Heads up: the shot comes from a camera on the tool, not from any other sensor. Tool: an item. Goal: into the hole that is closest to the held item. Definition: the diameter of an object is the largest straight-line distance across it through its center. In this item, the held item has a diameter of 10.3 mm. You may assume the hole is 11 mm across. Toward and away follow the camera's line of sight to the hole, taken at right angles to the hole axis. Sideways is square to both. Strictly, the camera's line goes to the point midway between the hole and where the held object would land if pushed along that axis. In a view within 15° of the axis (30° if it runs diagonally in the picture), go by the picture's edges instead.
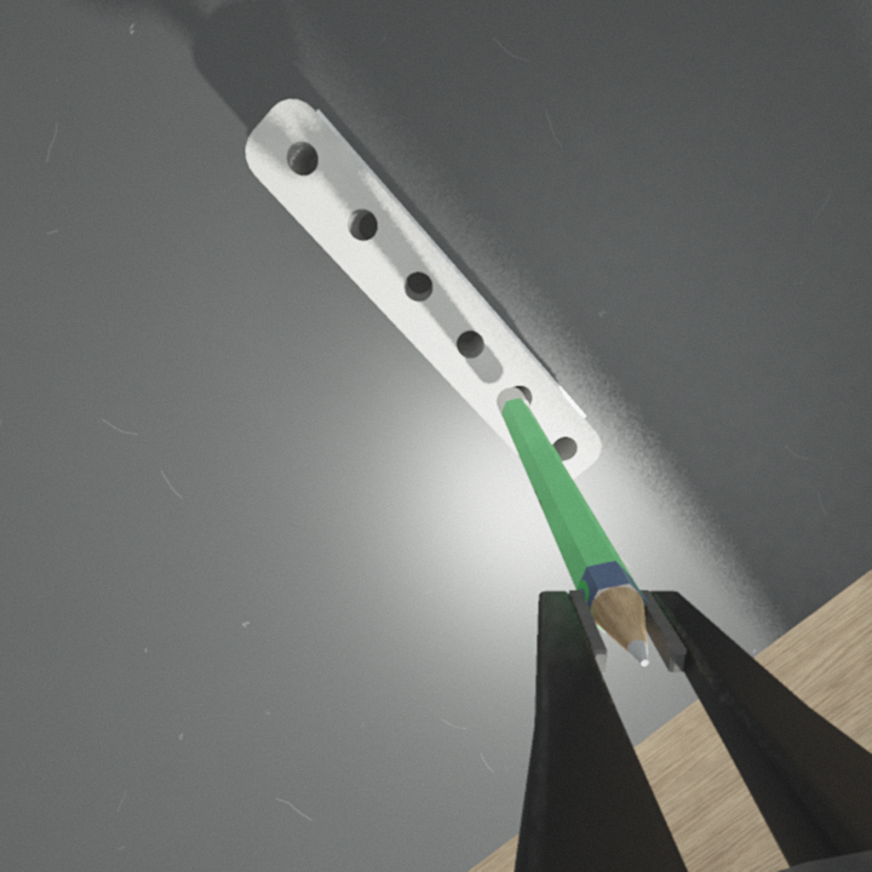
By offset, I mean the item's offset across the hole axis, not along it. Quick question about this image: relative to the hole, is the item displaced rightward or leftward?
It's displaced leftward.
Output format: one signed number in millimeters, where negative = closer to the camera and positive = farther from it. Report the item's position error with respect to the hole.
-5.6
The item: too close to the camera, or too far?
Too close
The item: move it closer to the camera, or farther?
Farther
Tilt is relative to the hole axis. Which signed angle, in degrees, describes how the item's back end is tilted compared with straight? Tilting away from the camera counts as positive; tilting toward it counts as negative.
+2°
